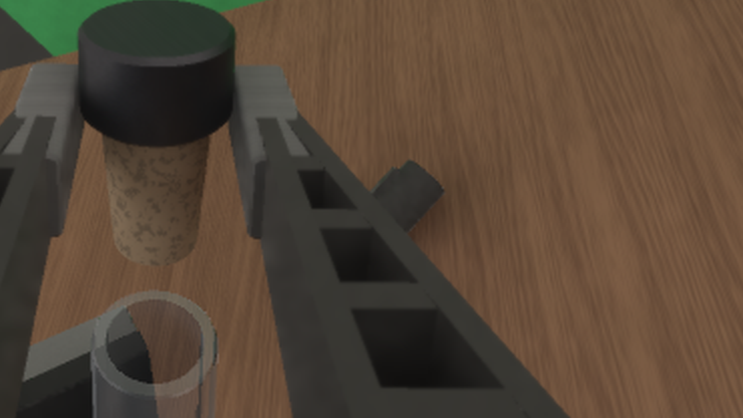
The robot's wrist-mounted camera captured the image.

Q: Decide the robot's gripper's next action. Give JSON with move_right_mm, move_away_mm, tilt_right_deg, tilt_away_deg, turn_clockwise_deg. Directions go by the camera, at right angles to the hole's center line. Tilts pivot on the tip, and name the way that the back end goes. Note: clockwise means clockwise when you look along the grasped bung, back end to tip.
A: {"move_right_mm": 0.0, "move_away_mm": 0.0, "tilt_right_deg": 0, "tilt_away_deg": 0, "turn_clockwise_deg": 0}
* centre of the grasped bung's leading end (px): (155, 234)
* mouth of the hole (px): (154, 338)
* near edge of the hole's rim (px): (154, 383)
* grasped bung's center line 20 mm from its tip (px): (156, 142)
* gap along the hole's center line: 25.0 mm
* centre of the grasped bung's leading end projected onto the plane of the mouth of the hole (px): (154, 338)
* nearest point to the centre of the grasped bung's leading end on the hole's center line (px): (155, 234)
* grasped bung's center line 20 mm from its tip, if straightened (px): (156, 142)
